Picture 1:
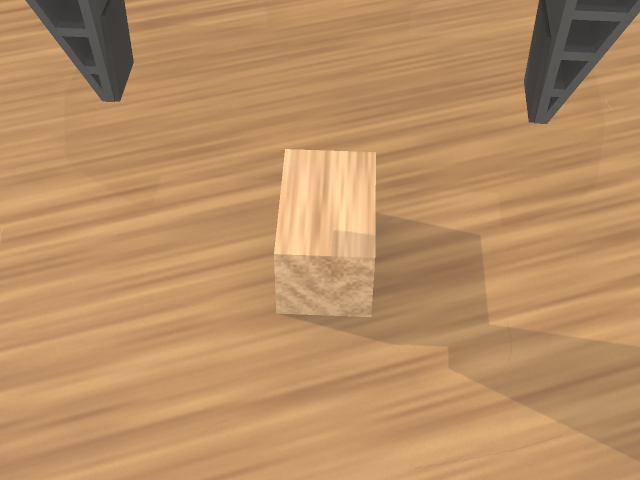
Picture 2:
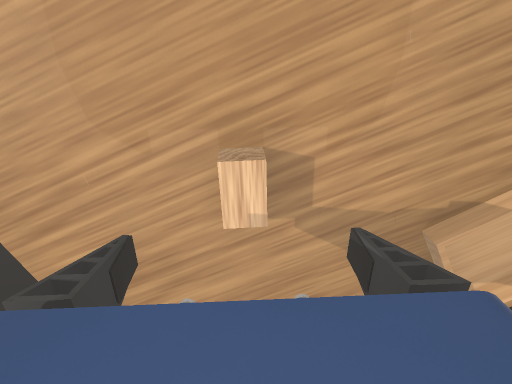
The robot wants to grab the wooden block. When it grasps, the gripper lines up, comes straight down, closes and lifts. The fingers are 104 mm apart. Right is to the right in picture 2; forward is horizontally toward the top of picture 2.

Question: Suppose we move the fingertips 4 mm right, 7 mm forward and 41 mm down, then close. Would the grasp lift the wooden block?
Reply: No.

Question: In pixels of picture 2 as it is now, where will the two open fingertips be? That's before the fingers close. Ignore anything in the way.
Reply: (161, 197) and (334, 193)

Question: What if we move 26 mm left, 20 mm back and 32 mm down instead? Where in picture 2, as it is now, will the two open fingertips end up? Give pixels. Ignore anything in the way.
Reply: (113, 246) and (285, 240)

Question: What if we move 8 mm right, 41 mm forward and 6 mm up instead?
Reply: (135, 174) and (385, 168)
